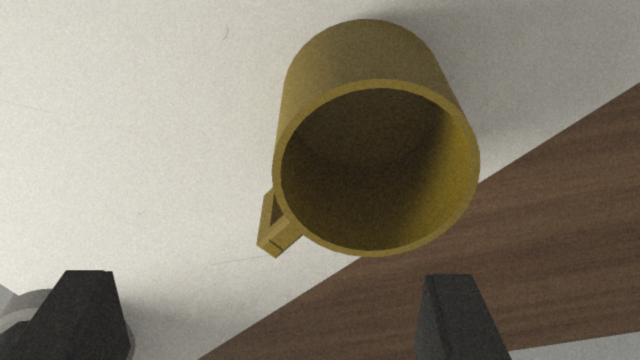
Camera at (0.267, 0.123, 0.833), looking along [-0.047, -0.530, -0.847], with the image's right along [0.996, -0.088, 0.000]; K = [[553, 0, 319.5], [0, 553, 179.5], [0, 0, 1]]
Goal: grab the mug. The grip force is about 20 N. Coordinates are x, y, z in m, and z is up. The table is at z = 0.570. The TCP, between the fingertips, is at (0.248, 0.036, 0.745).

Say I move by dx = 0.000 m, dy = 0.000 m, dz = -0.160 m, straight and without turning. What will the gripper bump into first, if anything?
The mug
